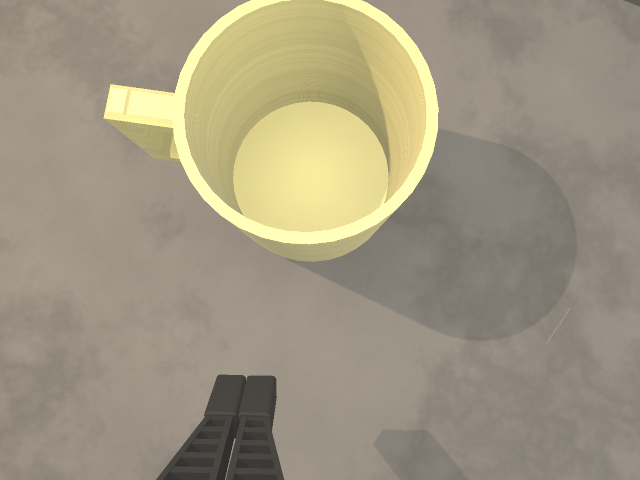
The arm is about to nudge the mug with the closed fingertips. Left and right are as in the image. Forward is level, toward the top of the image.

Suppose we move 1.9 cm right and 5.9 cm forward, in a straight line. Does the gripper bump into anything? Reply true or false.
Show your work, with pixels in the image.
Path of the gripper's tip: (247, 386) to (308, 198)
Height above the table: 6.4 cm to 6.4 cm
After 4.2 cm, a finger hits the mug at (310, 247).
Answer: true
